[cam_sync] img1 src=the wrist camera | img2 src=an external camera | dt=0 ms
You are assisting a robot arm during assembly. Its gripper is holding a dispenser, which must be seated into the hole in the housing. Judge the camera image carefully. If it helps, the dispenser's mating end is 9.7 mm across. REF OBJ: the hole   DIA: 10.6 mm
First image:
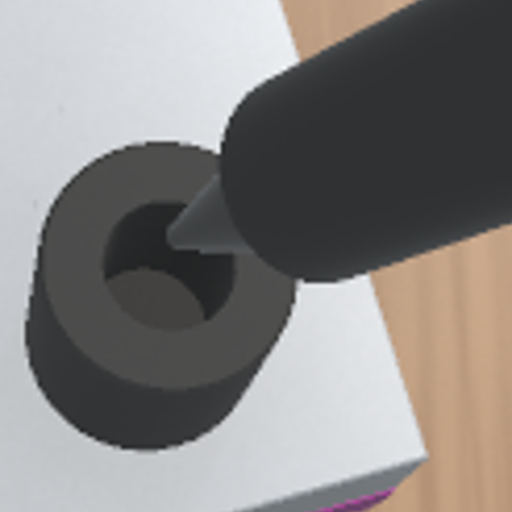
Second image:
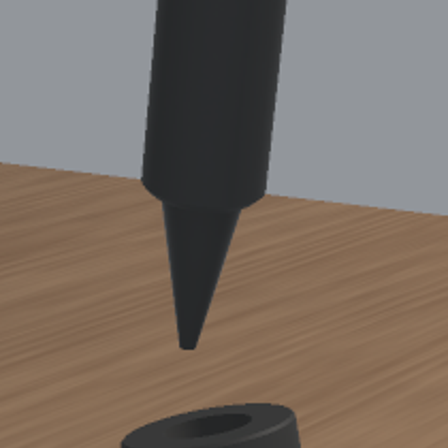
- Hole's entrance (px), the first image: (169, 265)
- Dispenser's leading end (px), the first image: (178, 237)
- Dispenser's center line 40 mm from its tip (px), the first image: (480, 106)
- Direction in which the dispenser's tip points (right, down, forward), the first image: [-0.52, 0.05, 0.85]
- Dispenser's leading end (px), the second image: (187, 346)
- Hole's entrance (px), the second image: (207, 425)
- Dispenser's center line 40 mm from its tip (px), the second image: (220, 18)
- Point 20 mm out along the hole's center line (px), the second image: (179, 259)
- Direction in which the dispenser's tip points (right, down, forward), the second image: [-0.14, 0.93, 0.35]
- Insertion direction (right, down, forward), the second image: [0.14, 0.98, 0.15]
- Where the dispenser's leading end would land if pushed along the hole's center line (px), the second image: (201, 427)
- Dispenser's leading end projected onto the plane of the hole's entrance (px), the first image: (164, 273)

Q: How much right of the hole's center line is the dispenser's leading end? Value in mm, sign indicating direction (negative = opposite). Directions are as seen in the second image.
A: -0.7

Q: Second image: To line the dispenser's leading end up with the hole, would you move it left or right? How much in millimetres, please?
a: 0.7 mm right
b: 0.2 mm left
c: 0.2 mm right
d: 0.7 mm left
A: a

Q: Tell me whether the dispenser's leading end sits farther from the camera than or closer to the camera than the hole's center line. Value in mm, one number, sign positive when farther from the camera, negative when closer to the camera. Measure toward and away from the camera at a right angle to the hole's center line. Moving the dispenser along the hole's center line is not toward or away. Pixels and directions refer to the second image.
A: -0.3

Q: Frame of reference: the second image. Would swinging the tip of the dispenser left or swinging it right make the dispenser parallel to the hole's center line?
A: Right

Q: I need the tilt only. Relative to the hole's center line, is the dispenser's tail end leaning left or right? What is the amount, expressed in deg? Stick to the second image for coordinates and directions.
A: Right, 13.8 degrees

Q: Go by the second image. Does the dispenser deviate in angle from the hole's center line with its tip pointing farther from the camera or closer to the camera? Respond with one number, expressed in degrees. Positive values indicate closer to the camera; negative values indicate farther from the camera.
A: -15.0
